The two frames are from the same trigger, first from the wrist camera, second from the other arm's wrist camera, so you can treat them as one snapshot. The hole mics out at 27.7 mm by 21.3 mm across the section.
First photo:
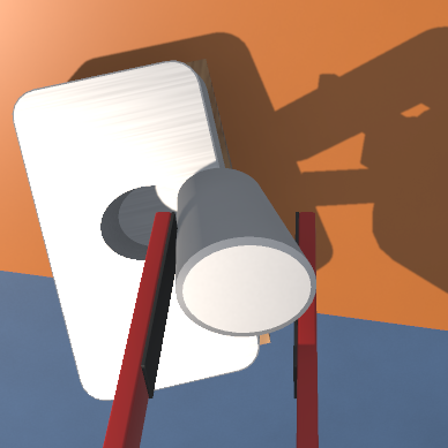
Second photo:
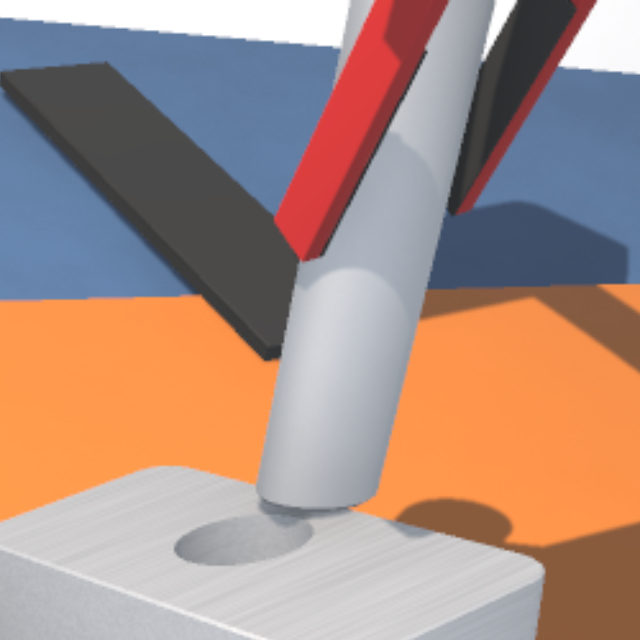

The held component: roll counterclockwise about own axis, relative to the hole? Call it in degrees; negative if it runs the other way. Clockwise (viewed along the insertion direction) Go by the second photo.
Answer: -12
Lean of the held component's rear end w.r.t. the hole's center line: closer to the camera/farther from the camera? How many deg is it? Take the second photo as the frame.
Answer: Closer, 1°
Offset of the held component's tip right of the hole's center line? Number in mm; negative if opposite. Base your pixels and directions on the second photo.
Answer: 12.3
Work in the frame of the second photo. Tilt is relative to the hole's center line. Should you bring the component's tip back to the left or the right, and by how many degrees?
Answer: The right, 8°
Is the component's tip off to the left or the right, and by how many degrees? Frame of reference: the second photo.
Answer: The left, 8°
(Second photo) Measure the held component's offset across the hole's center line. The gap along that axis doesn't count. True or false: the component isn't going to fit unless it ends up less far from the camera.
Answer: True
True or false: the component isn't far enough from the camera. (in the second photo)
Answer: False
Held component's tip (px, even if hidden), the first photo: (220, 198)
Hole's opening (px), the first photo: (148, 223)
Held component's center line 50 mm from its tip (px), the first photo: (232, 238)
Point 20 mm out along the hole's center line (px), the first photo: (137, 232)
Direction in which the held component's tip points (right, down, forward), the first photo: [-0.17, -0.19, 0.97]
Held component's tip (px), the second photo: (315, 495)
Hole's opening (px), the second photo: (243, 539)
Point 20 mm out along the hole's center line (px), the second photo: (247, 430)
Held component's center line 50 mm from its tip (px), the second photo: (376, 213)
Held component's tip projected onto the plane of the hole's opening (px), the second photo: (314, 503)
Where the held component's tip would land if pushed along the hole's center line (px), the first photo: (220, 197)
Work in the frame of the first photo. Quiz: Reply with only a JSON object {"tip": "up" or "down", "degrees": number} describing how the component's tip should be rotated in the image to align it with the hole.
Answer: {"tip": "down", "degrees": 6}
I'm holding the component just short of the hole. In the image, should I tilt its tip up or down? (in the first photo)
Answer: Down
